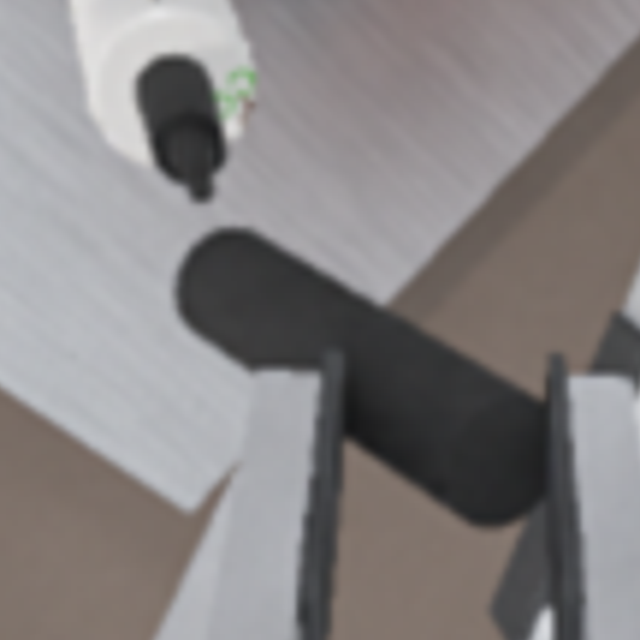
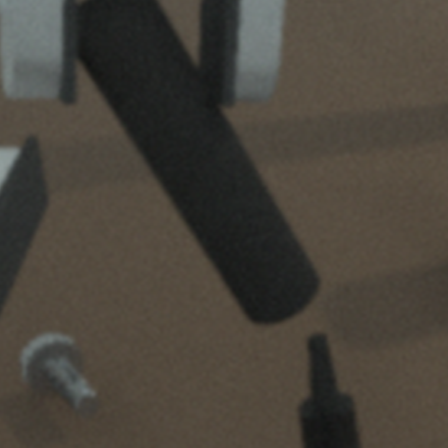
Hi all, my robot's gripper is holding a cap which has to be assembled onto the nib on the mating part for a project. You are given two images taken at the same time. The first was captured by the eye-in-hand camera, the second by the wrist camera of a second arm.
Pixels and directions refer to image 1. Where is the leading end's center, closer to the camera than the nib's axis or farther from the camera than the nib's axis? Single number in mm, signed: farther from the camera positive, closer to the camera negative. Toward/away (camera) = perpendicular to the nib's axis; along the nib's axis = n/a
7.2
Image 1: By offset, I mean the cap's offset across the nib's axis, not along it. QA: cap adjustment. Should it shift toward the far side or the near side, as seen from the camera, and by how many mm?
Near side, 7.2 mm
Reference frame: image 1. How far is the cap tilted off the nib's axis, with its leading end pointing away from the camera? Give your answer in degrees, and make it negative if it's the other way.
0
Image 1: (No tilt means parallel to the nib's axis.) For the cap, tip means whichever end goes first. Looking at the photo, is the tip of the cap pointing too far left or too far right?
It's pointing too far left.
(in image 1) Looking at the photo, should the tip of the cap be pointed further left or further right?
It should be pointed further right.
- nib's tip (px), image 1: (201, 191)
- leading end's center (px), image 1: (225, 283)
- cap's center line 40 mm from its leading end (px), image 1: (496, 456)
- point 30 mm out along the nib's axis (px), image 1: (249, 359)
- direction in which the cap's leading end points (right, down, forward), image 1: [-0.58, -0.39, 0.72]
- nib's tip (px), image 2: (317, 337)
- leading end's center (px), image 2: (283, 297)
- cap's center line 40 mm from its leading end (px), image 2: (109, 14)
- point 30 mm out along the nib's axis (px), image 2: (283, 88)
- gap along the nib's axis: 2.8 mm
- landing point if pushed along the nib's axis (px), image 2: (286, 317)
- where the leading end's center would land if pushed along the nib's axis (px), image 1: (221, 269)
